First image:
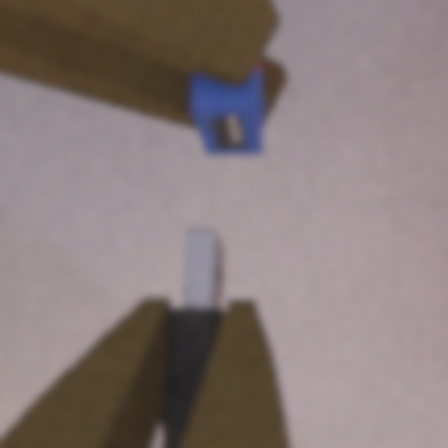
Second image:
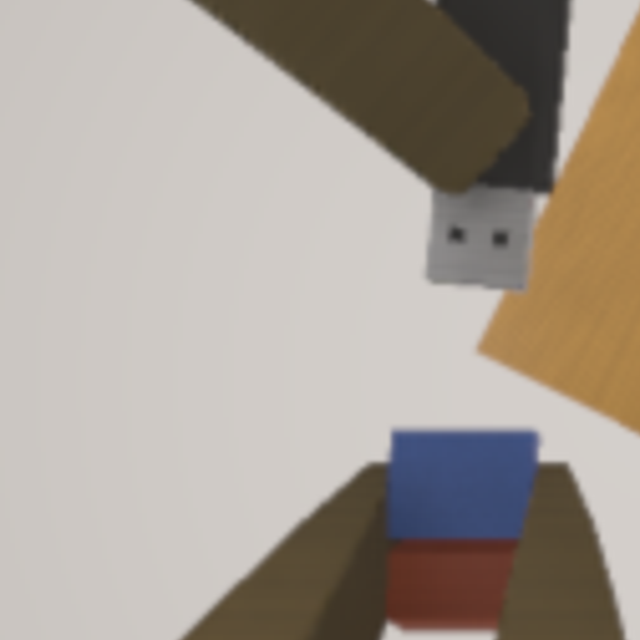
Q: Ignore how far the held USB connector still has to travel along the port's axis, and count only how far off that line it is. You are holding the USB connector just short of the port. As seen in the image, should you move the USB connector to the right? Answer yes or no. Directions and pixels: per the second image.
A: No

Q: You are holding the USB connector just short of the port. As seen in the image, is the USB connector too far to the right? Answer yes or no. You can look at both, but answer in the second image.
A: Yes

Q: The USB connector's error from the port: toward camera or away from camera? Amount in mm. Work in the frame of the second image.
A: Toward camera, 3.7 mm.

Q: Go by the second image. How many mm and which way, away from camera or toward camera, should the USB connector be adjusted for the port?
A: 3.7 mm away from the camera.

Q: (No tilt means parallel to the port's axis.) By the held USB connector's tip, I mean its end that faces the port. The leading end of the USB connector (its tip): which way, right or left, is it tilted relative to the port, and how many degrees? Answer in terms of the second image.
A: Left, 5°

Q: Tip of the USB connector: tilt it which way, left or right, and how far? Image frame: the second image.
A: 5° to the right

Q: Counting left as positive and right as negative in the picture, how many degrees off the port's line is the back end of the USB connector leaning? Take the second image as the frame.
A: -5°

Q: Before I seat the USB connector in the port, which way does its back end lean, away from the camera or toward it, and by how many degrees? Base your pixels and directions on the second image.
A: Toward the camera, by 4 degrees.
